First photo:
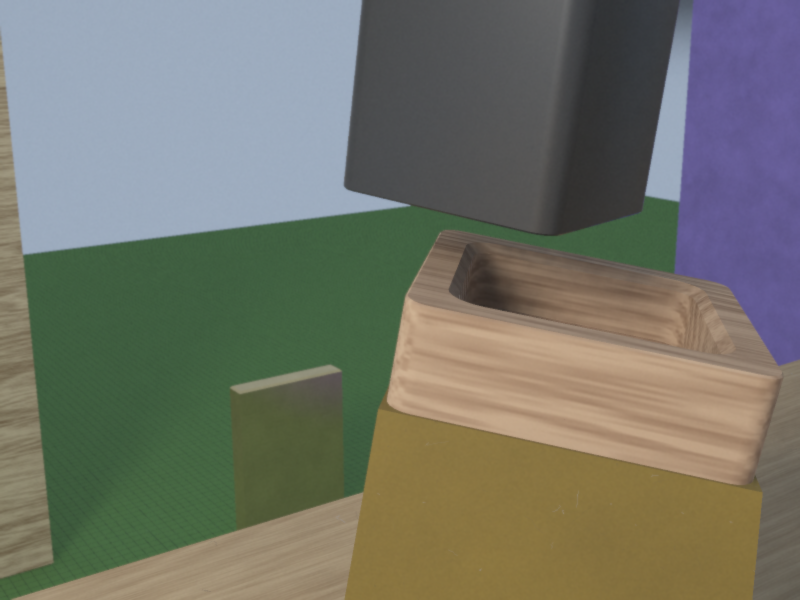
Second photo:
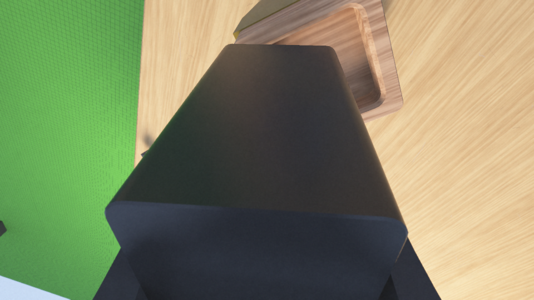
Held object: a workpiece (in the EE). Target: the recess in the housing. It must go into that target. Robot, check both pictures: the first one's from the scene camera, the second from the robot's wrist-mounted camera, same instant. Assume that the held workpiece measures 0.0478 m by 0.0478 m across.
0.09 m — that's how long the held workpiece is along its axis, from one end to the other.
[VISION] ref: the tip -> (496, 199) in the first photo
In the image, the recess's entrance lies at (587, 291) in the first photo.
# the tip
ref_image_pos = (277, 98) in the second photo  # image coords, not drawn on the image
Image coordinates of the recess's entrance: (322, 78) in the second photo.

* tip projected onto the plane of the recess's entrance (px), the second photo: (277, 86)
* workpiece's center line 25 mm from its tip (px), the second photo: (274, 125)
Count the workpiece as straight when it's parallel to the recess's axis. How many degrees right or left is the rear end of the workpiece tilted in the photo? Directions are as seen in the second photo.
3° left.
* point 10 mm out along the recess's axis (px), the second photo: (325, 86)
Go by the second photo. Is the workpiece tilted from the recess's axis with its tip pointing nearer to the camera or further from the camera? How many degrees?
1° nearer
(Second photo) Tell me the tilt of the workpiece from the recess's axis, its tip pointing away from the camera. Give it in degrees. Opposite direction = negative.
-1
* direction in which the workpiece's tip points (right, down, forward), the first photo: [-0.11, 0.95, 0.27]
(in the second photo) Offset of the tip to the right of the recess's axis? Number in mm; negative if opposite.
-22.4
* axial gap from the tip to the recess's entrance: 13.8 mm
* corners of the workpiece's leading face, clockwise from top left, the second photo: (221, 43), (337, 45), (323, 143), (230, 139)
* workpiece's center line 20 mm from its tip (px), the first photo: (510, 102)
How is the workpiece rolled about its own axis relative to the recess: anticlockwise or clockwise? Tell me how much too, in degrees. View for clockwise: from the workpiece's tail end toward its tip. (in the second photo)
25° clockwise
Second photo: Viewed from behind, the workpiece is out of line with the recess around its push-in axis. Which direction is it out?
Clockwise
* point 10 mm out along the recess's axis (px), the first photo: (598, 244)
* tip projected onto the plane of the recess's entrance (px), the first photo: (483, 264)
